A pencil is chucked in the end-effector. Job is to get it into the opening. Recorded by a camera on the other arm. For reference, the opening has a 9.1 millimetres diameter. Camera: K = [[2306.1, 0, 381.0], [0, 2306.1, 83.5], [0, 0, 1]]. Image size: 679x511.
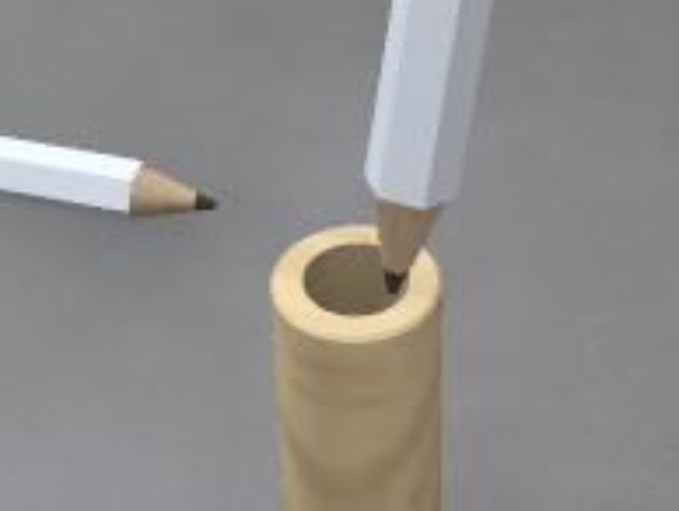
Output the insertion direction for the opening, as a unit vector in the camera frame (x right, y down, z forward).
[0.01, 0.79, 0.61]
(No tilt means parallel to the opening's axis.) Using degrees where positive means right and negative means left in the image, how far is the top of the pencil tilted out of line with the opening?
9°
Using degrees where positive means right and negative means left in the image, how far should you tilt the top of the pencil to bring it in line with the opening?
-9°
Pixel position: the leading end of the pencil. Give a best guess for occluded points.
(392, 292)
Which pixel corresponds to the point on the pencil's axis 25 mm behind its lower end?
(439, 18)
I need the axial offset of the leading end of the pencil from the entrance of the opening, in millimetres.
1.9 mm
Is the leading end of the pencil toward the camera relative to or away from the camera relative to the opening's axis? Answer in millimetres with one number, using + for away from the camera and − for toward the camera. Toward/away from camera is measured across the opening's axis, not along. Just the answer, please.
-3.8
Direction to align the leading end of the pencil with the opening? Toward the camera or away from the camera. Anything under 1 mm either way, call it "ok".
away
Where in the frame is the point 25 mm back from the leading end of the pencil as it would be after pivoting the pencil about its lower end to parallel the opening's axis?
(388, 51)
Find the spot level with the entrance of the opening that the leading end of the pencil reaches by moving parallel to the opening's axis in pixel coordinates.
(392, 309)
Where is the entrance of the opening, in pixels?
(356, 279)
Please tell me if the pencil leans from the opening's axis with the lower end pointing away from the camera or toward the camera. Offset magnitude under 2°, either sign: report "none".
toward
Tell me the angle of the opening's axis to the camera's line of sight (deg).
47°
